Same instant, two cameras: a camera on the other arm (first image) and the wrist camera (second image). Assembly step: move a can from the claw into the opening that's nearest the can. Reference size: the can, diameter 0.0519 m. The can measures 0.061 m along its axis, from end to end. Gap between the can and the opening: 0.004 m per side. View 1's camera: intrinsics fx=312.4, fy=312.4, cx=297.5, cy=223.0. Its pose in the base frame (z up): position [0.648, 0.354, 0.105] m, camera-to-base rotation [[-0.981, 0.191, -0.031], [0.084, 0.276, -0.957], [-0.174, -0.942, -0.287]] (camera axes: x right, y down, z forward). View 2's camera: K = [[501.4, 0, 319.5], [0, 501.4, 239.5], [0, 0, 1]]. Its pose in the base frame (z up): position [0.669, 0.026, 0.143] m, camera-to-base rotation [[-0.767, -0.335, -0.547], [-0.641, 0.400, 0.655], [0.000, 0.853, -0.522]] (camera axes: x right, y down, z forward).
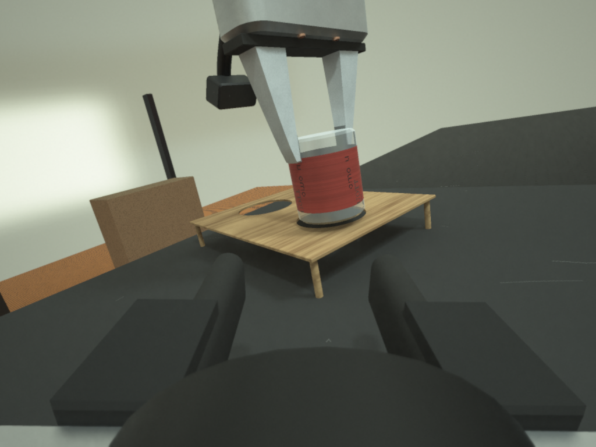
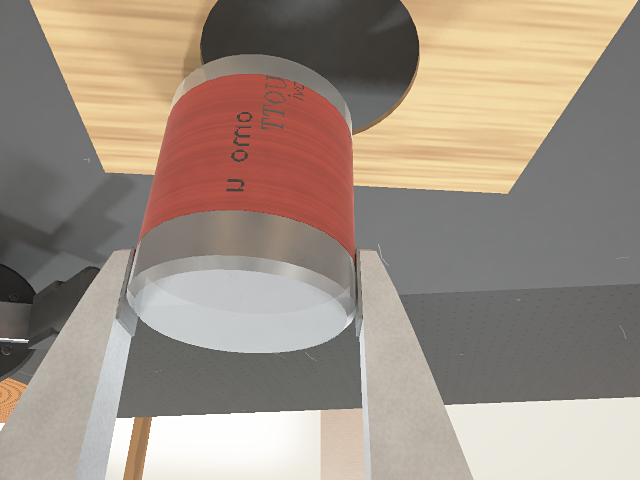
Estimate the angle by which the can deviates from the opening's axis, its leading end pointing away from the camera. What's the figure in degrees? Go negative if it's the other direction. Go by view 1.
1
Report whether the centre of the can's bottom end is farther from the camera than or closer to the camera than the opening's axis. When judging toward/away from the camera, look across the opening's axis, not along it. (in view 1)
Closer
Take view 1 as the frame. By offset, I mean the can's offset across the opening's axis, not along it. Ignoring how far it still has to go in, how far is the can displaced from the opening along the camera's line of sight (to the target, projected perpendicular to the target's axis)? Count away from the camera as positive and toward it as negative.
-20 mm
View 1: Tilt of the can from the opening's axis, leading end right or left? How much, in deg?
Right, 1 degree
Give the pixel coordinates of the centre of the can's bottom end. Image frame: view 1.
(331, 213)
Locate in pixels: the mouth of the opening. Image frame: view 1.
(330, 215)
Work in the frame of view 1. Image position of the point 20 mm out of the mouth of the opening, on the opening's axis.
(327, 193)
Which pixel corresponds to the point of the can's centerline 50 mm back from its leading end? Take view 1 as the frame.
(321, 149)
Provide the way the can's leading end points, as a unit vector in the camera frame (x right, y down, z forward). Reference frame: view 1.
[0.19, 0.94, 0.30]
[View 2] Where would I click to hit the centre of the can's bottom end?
(263, 123)
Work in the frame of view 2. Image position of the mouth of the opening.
(310, 67)
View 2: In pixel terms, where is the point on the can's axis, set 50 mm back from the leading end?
(247, 275)
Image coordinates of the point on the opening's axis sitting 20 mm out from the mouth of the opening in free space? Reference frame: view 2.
(309, 120)
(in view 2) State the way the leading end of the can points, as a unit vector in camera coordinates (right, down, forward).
[0.02, -0.85, 0.52]
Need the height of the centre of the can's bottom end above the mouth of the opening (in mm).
7 mm
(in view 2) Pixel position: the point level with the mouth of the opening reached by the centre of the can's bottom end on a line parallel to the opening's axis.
(264, 105)
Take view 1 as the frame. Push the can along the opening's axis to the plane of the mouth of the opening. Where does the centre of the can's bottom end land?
(333, 222)
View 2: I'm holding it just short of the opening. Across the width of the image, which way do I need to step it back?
To the right.
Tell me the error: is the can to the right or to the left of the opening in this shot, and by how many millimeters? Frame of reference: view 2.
To the left, 13 millimeters
